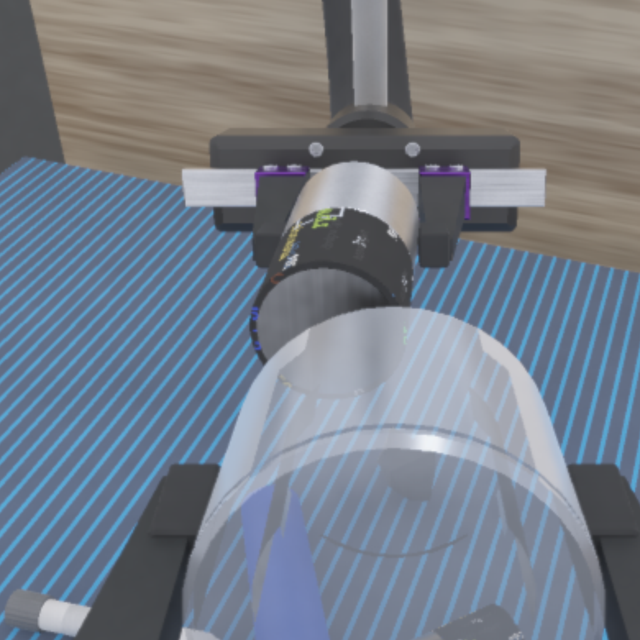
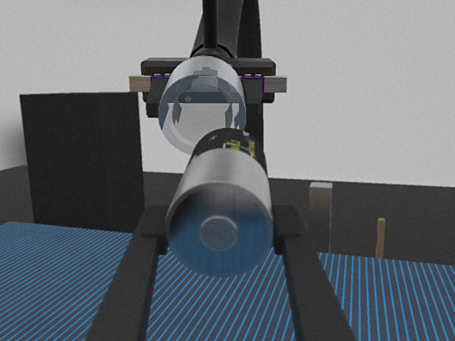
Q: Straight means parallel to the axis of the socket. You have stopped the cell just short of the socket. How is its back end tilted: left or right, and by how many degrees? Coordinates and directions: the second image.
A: Left, 4°
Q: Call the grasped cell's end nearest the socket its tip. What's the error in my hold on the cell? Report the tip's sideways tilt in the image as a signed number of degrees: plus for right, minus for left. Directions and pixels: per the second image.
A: 4°
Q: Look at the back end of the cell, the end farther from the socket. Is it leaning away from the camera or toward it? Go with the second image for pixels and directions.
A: Toward it
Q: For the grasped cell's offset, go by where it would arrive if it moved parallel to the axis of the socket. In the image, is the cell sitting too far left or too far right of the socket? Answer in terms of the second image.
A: Right
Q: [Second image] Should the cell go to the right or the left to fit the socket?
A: It should go to the left.
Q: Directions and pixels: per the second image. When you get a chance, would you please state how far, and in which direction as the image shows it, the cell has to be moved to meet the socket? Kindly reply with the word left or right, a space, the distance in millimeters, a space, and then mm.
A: left 13.7 mm
